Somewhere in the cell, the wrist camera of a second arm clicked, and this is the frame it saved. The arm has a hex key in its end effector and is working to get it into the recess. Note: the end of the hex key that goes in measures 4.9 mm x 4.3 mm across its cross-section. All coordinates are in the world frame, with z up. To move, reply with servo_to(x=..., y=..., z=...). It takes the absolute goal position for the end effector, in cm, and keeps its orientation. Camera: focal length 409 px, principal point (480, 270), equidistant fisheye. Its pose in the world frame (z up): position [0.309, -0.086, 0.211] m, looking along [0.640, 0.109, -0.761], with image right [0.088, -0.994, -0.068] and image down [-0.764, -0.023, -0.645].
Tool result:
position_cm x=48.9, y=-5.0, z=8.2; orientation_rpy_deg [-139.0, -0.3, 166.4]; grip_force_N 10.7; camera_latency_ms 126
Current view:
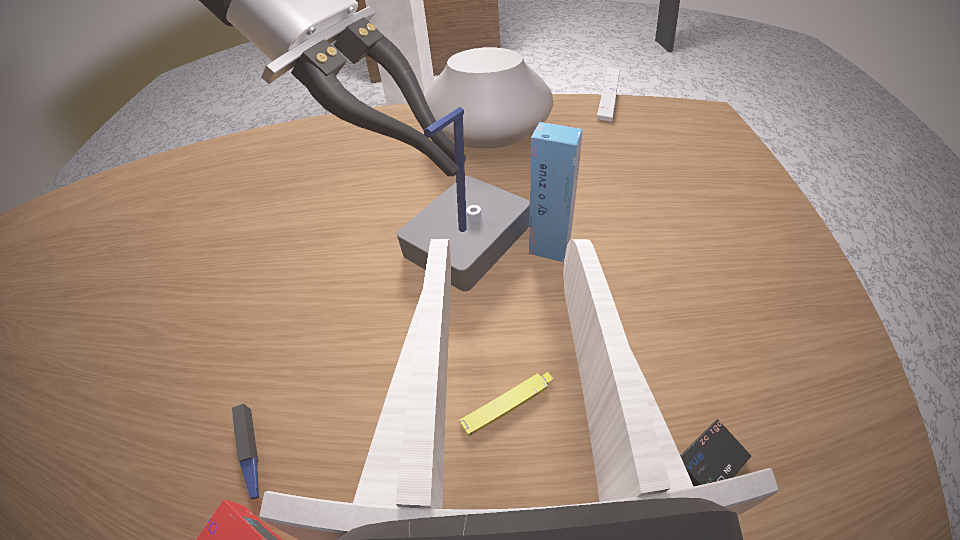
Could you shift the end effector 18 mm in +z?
servo_to(x=48.9, y=-5.0, z=10.0)
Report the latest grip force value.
10.7 N
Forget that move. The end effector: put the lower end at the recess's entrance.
servo_to(x=51.9, y=-5.3, z=7.2)
